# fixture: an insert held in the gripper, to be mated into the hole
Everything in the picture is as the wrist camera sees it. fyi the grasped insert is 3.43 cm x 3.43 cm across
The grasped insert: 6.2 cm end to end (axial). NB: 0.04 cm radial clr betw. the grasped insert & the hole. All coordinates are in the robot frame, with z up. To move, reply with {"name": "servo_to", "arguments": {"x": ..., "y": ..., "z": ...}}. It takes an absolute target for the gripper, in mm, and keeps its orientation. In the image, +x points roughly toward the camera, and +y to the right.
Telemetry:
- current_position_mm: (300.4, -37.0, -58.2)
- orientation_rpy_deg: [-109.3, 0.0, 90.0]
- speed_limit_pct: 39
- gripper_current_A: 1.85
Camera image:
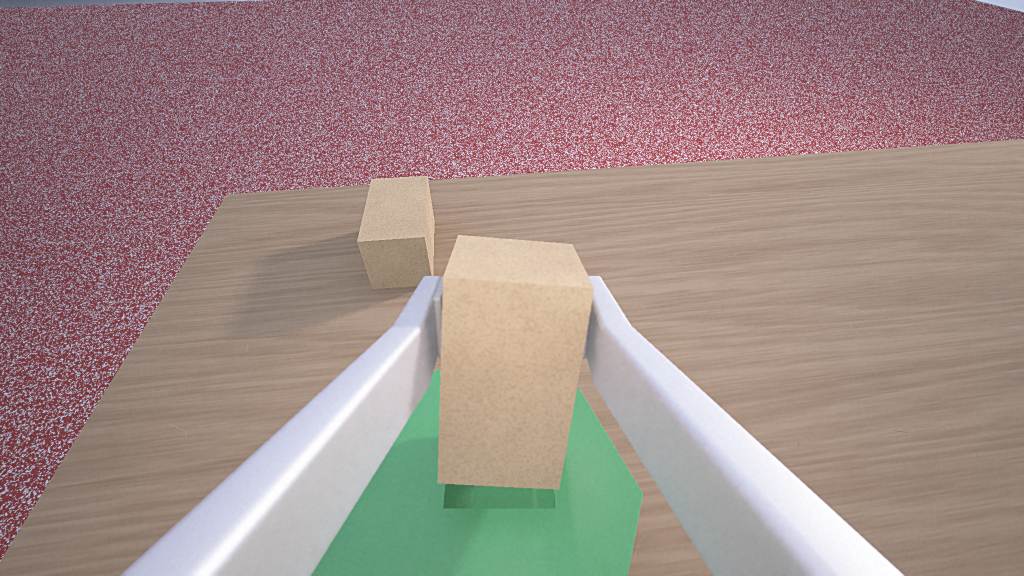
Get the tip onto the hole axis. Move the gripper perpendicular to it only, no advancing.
{"name": "servo_to", "arguments": {"x": 298.5, "y": -37.0, "z": -58.2}}
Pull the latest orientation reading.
[-109.3, 0.0, 90.0]
